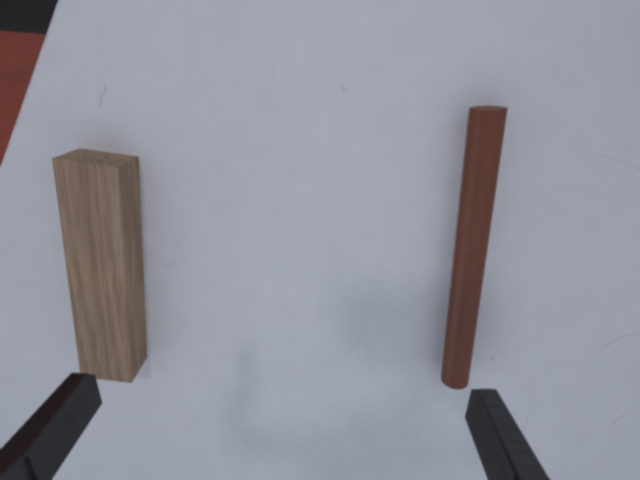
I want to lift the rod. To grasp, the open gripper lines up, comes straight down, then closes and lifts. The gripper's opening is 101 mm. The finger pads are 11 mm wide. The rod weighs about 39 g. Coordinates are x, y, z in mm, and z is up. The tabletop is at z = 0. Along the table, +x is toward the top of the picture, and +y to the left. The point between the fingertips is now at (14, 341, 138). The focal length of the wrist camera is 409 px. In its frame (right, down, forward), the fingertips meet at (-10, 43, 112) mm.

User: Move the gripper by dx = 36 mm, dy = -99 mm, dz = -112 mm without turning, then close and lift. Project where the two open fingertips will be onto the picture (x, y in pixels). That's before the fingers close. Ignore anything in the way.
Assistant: (405, 164) and (615, 171)

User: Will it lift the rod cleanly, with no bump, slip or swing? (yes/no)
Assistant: no

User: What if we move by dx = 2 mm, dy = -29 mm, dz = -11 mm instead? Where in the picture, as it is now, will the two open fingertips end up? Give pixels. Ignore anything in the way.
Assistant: (214, 356) and (557, 370)

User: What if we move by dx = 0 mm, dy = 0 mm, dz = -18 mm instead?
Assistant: (128, 346) and (450, 358)

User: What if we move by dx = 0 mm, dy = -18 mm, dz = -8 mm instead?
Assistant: (175, 370) and (523, 383)
